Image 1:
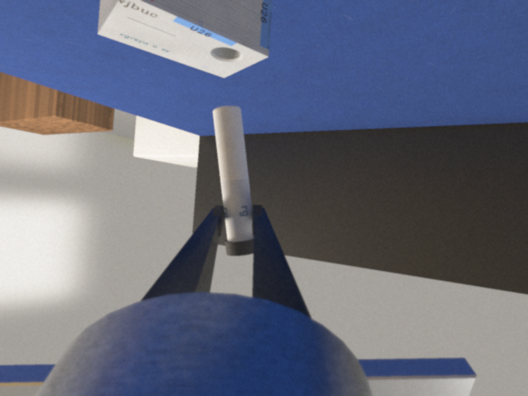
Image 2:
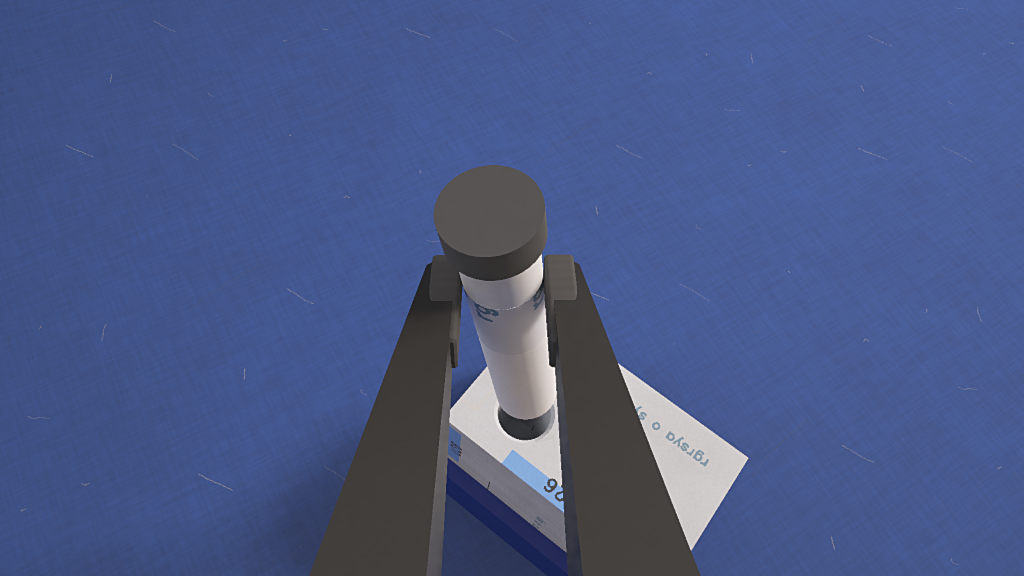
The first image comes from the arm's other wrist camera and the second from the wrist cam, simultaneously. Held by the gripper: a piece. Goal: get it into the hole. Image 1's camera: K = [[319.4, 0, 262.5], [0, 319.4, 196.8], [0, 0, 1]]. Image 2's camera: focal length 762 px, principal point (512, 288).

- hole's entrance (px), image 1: (226, 55)
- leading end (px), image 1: (226, 108)
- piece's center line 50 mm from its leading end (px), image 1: (236, 195)
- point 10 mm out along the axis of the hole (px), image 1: (225, 71)
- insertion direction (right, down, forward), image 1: [0.07, -1.00, 0.01]
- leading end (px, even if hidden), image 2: (526, 391)
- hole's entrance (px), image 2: (524, 412)
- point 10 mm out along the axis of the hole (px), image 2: (528, 402)
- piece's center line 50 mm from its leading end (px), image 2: (508, 302)
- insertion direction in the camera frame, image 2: [-0.09, 0.45, 0.89]
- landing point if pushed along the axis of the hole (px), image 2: (515, 427)
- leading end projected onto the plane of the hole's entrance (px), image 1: (230, 51)

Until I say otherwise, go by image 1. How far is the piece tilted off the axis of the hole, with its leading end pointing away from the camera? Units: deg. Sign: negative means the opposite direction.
-1.7

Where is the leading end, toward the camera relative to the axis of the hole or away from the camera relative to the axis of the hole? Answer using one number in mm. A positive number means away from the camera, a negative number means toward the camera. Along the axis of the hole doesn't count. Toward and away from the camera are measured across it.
-4.9

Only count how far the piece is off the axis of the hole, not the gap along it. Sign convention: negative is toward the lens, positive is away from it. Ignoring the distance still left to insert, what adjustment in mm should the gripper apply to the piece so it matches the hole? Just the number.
4.9

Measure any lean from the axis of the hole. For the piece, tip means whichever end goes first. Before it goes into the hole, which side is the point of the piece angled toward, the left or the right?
It's angled toward the left.

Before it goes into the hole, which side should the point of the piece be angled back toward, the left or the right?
It should be angled back toward the right.

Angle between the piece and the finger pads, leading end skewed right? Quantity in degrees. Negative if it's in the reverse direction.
-5.8
